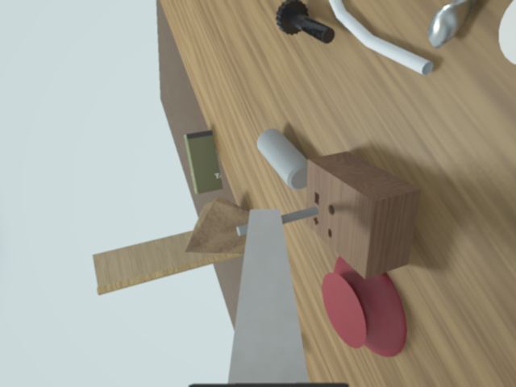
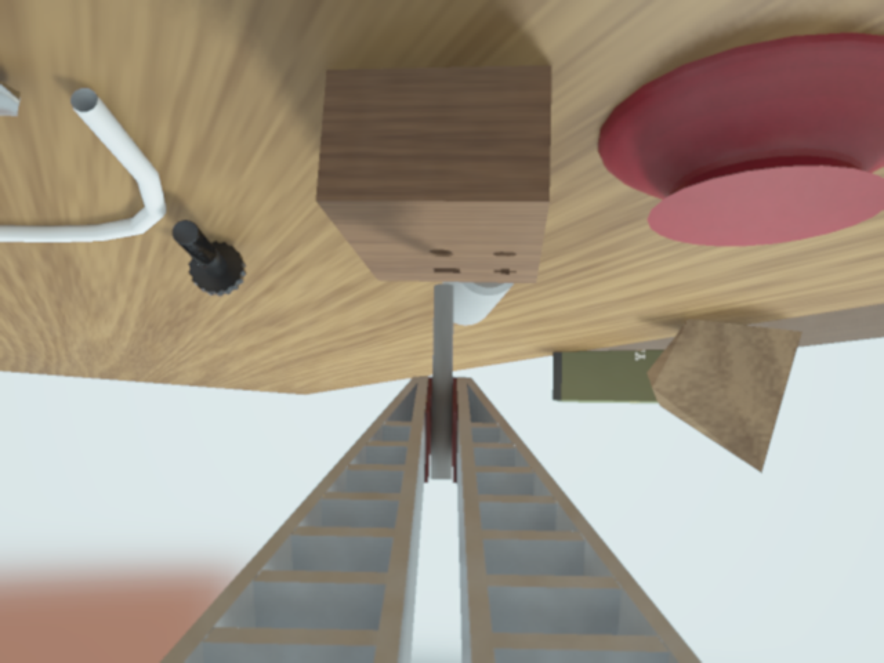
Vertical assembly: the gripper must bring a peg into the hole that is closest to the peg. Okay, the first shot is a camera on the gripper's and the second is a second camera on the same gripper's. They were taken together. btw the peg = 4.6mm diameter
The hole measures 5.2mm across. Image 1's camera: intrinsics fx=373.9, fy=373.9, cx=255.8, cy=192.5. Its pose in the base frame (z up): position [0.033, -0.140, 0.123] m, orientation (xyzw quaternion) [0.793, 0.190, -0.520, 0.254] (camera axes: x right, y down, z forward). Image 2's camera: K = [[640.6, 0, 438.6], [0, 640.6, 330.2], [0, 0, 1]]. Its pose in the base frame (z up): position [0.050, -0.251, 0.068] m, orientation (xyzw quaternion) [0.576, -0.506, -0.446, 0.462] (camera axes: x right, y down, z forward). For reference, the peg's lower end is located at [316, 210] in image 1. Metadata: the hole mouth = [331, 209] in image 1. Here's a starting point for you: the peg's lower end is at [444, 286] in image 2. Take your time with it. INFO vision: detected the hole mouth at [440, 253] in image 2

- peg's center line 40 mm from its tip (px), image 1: [243, 229]
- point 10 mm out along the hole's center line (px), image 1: [314, 214]
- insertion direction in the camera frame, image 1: [0.92, -0.21, 0.33]
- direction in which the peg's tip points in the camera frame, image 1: [0.93, -0.22, 0.30]
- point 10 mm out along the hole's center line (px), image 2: [438, 297]
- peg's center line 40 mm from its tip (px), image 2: [441, 465]
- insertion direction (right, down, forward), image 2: [0.05, -0.98, 0.17]
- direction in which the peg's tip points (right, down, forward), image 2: [0.02, -0.99, 0.16]
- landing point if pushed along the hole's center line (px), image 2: [445, 258]
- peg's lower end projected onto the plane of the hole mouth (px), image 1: [327, 207]
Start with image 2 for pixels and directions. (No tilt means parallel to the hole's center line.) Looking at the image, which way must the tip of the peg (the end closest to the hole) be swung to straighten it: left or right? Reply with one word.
right
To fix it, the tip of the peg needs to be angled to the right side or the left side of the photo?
It needs to be angled to the right side.
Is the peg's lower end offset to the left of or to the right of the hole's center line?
right
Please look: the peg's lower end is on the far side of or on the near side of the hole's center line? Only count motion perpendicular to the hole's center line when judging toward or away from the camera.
far side
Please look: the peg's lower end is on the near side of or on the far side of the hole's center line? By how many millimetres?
far side, 4 mm
